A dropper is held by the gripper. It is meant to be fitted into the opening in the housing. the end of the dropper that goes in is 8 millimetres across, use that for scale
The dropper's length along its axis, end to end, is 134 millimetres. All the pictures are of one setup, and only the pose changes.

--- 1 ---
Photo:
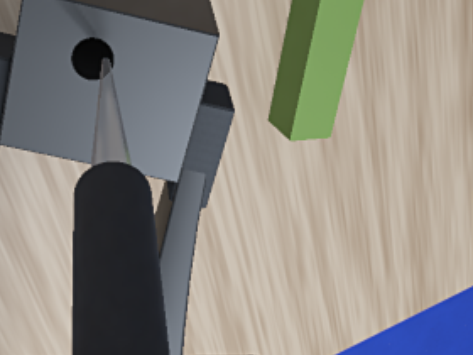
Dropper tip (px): (106, 62)

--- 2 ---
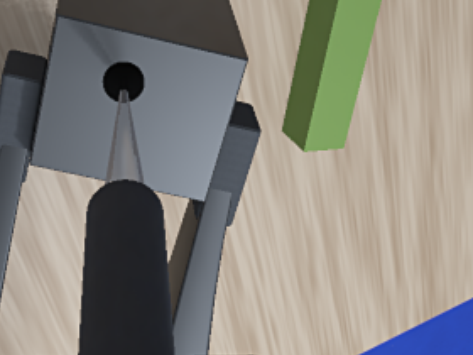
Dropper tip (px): (123, 93)

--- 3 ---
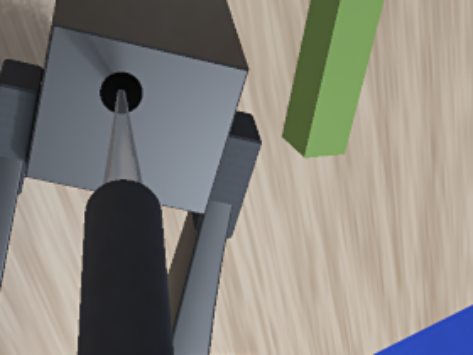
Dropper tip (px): (121, 93)

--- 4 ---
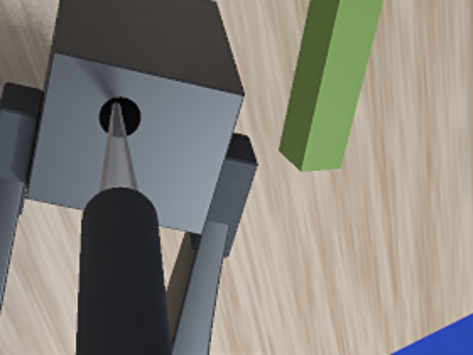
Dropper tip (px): (116, 106)

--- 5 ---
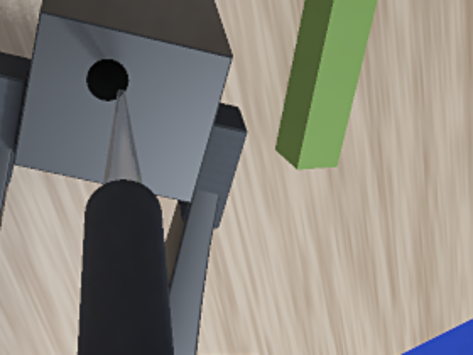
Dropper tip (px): (121, 93)

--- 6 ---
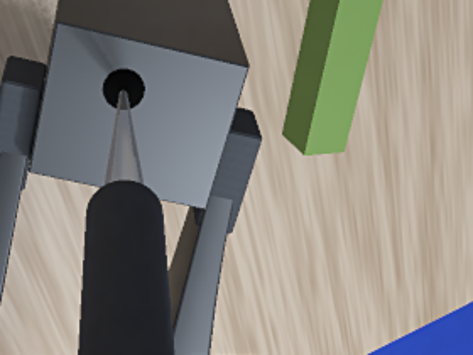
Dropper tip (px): (123, 94)

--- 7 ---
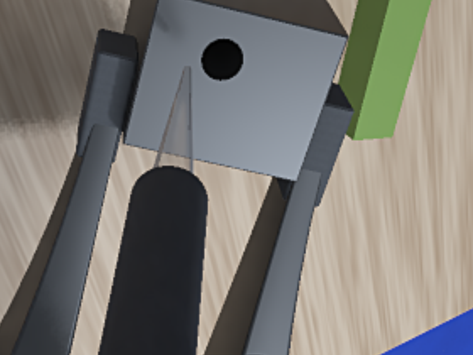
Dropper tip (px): (187, 69)

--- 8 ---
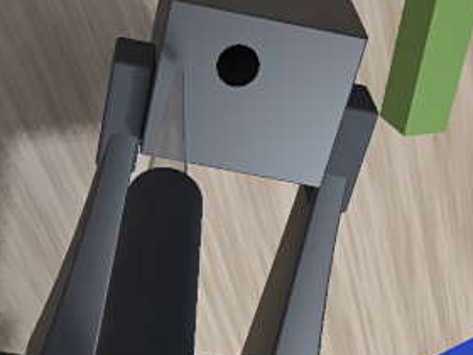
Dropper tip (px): (180, 71)
